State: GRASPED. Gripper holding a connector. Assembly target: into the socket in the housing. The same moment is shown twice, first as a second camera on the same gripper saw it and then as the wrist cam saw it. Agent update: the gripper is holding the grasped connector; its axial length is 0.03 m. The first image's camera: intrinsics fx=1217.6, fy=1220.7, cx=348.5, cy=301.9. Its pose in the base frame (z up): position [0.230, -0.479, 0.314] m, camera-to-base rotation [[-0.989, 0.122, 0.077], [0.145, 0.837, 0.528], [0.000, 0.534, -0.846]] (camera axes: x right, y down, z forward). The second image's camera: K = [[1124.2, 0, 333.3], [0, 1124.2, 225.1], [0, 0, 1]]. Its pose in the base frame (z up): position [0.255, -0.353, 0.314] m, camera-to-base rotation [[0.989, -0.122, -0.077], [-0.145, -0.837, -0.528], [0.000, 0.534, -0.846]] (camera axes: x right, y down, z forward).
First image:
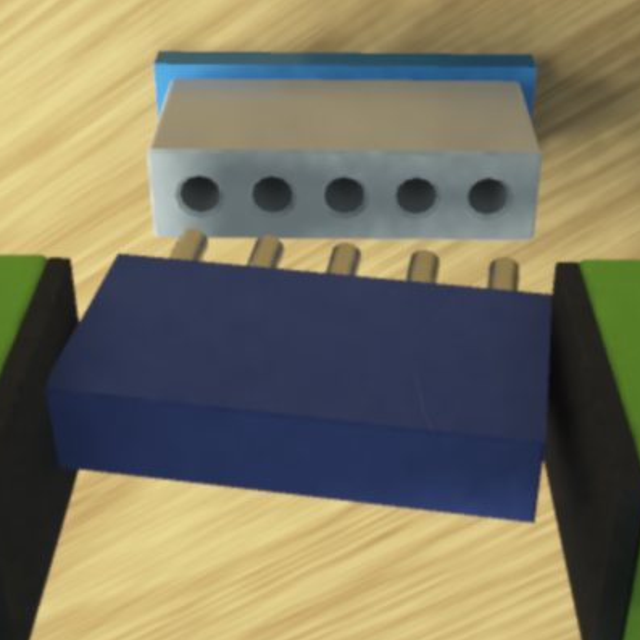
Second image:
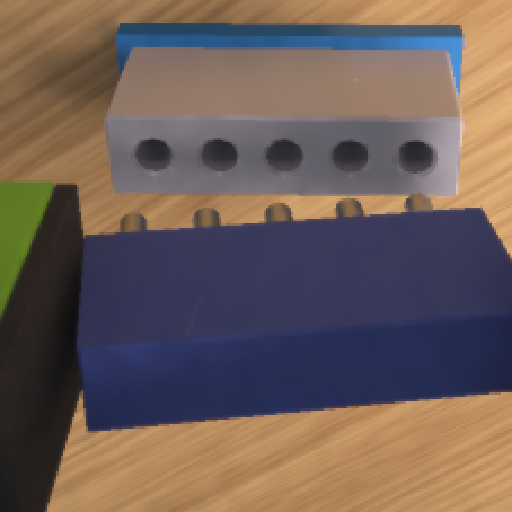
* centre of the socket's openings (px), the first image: (344, 197)
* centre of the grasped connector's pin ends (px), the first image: (346, 255)
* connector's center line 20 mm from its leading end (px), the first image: (310, 379)
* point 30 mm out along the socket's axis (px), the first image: (343, 351)
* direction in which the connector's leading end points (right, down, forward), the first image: [0.16, -0.58, 0.80]
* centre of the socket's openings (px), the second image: (284, 158)
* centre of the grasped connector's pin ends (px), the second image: (277, 215)
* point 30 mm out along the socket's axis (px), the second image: (273, 303)
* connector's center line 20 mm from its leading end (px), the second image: (301, 310)
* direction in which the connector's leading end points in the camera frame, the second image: [-0.16, -0.47, 0.87]
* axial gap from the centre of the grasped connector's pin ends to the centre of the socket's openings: 13.0 mm
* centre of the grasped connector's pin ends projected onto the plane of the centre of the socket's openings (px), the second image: (282, 158)
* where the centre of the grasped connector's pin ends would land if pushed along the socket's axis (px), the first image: (346, 196)
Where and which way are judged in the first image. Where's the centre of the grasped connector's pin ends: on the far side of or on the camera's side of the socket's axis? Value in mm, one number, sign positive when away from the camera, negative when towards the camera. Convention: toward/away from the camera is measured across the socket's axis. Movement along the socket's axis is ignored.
-0.1
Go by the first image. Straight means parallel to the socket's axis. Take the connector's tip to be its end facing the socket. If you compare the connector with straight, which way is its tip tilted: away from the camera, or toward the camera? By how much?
Toward the camera, 4 degrees
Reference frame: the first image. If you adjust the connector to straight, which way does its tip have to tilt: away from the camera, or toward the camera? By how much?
Away from the camera, 4 degrees
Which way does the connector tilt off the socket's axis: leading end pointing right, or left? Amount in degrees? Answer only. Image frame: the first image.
9° right
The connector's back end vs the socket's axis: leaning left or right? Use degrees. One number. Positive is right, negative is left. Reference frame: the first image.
-9
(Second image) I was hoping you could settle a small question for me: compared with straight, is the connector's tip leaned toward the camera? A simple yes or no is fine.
No
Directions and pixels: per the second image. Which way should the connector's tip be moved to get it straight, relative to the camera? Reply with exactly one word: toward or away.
toward
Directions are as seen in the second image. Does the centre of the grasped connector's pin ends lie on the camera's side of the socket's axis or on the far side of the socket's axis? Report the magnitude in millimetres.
0.1 mm to the far side
